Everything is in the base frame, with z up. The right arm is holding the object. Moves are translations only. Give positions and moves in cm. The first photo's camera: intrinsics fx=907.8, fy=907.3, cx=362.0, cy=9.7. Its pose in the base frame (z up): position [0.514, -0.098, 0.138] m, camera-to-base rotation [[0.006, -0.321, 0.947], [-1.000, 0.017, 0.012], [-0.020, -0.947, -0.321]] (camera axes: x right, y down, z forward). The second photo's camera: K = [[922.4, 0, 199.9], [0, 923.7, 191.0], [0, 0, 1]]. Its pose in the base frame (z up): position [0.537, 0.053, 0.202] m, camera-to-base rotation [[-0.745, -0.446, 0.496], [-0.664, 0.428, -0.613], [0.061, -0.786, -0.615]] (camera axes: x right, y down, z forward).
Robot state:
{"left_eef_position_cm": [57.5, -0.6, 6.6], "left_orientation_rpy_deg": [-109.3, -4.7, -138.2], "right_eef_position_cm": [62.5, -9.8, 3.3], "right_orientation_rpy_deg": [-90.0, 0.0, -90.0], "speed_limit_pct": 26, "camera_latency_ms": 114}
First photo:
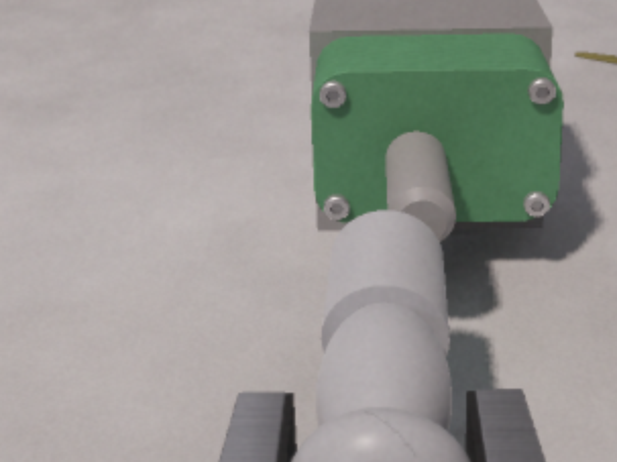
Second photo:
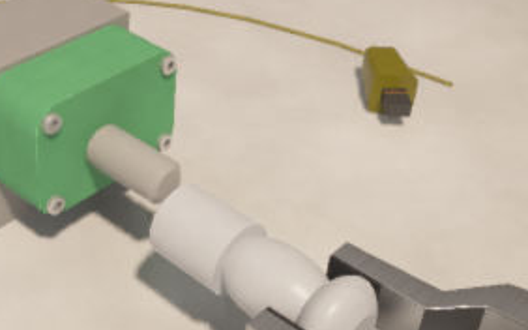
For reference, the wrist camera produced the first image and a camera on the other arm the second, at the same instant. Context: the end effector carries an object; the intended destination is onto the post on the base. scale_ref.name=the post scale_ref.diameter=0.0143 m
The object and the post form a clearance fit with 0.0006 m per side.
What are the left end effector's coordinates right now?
[57.5, -0.6, 6.6]
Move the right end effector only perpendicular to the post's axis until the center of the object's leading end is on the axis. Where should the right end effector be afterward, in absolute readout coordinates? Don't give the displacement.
[62.5, -10.6, 3.5]
